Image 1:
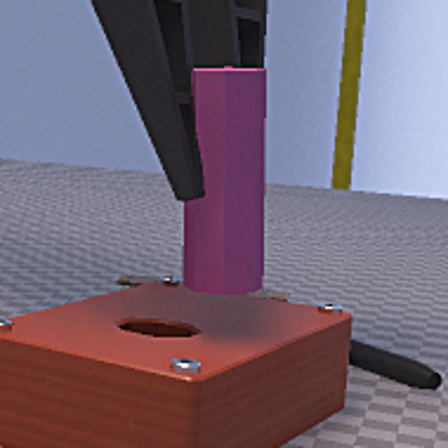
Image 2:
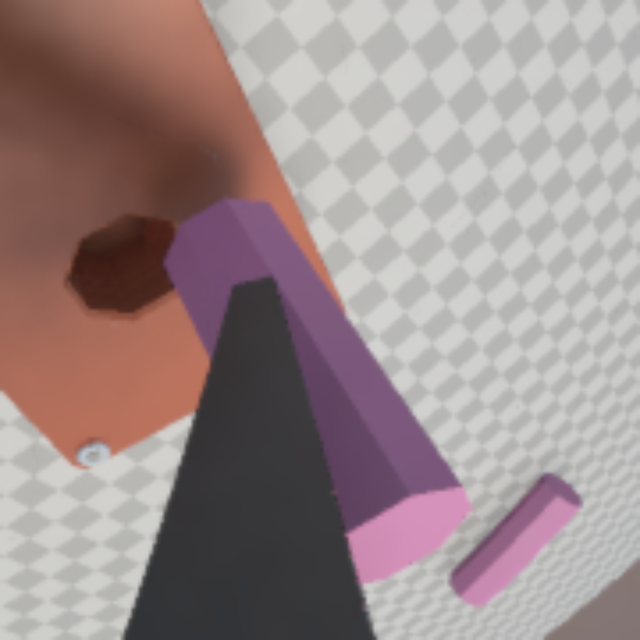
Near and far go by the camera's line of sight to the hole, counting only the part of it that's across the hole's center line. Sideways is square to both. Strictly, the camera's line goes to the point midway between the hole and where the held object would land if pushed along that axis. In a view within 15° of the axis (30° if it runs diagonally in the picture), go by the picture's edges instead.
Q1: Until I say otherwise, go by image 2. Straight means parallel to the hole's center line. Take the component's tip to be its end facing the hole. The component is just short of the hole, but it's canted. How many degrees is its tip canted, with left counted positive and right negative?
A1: -2.2°
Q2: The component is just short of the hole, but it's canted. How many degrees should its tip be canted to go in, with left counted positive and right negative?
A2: +2.2°
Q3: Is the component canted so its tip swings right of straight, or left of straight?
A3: Right
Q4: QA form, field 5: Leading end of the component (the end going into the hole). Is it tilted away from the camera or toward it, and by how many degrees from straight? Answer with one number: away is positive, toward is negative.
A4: -4.0°
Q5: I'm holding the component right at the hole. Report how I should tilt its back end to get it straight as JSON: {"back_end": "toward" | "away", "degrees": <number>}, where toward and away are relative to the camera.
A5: {"back_end": "toward", "degrees": 4.0}
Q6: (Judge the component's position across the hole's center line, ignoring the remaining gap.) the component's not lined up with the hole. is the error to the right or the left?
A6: to the right
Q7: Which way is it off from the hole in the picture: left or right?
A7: Right
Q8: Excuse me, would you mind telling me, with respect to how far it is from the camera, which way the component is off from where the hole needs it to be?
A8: Too near the camera
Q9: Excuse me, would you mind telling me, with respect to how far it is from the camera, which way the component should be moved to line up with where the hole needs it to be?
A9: Farther from the camera
